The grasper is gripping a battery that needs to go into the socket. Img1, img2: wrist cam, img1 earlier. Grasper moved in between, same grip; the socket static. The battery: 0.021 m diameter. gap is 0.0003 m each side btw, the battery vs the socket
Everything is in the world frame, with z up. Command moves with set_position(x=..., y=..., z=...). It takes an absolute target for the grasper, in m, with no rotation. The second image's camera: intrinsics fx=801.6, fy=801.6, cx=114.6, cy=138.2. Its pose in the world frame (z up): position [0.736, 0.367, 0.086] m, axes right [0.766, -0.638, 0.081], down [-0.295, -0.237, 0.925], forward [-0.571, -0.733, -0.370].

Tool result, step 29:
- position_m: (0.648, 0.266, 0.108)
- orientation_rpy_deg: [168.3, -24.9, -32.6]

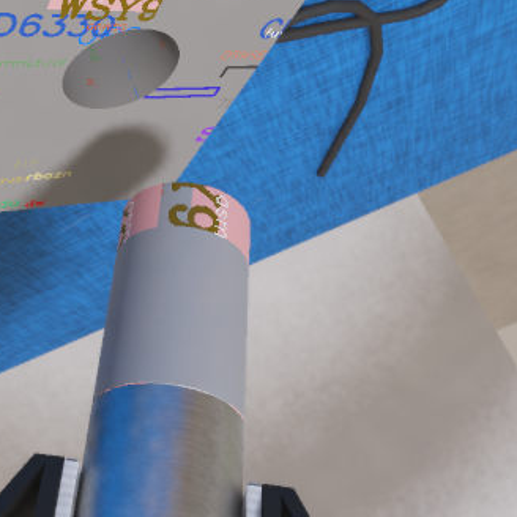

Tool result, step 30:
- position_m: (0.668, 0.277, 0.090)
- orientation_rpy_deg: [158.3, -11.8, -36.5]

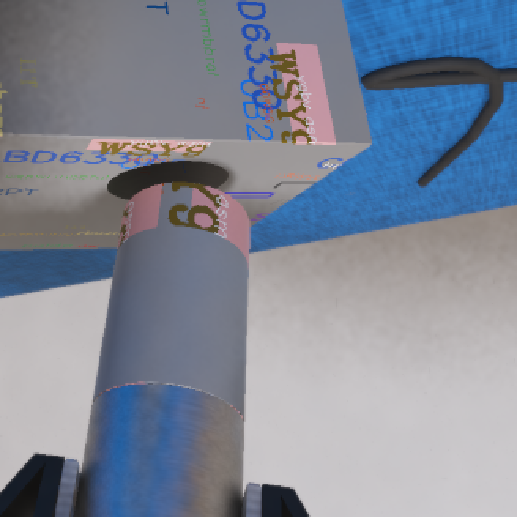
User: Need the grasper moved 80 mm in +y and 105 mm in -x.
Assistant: set_position(x=0.563, y=0.357, z=0.090)

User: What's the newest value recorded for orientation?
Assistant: [158.3, -11.8, -36.5]

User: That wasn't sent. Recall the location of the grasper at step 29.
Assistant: (0.648, 0.266, 0.108)
